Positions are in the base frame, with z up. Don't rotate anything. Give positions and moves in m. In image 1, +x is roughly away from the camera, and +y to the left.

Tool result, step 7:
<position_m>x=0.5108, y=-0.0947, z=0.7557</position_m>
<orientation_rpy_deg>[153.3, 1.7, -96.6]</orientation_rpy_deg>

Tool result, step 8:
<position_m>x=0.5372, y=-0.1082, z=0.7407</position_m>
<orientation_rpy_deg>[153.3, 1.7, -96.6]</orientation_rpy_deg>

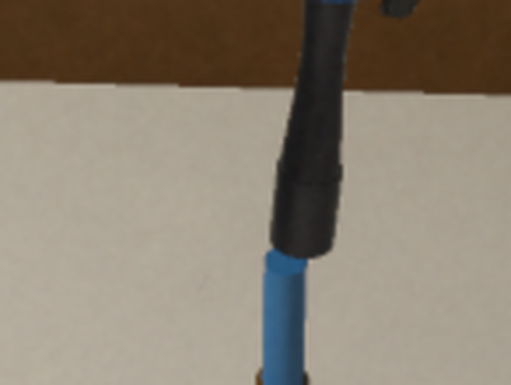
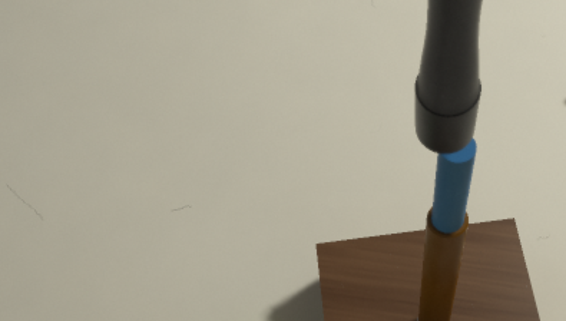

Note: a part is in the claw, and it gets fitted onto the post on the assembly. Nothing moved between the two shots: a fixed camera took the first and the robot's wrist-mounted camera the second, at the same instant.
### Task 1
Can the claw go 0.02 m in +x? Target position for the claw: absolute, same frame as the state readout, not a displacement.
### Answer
x=0.5572, y=-0.1082, z=0.7407
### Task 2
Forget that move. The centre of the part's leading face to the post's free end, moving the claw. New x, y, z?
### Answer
x=0.5381, y=-0.1048, z=0.7336
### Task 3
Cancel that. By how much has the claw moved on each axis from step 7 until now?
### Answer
x=0.0264, y=-0.0135, z=-0.0150
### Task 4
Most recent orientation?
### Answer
[153.3, 1.7, -96.6]
